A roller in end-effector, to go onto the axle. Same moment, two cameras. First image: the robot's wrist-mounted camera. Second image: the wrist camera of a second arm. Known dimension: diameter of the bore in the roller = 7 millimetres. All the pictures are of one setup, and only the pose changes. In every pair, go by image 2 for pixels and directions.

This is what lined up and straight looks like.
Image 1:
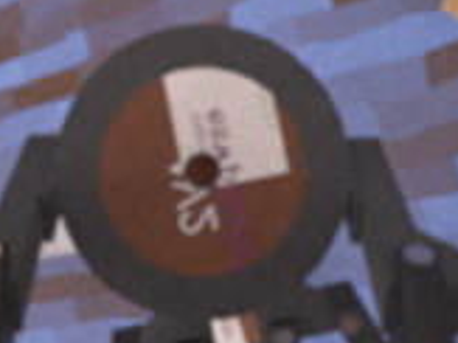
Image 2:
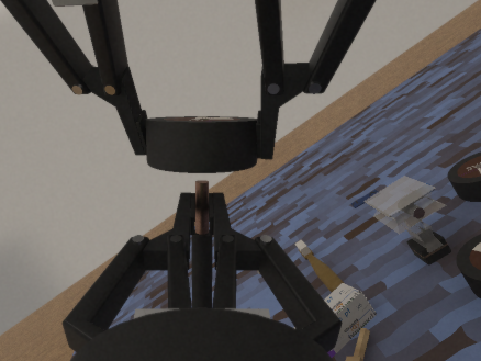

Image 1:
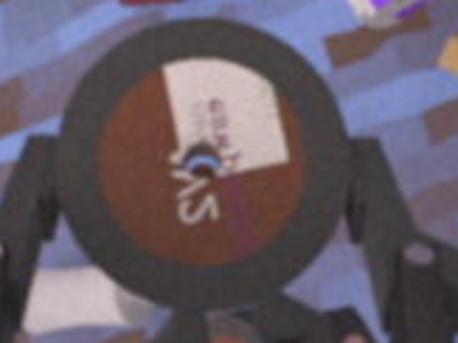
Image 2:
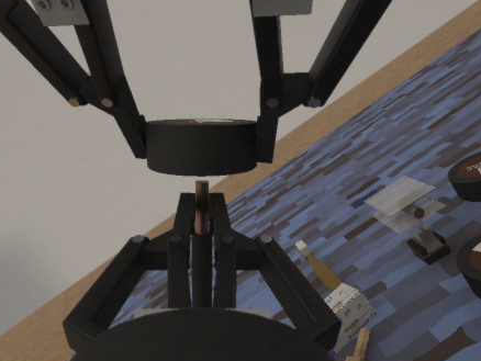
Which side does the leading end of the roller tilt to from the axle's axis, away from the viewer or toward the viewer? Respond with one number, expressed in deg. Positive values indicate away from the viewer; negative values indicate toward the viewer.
0
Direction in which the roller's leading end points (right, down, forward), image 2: [0.00, 0.97, 0.22]
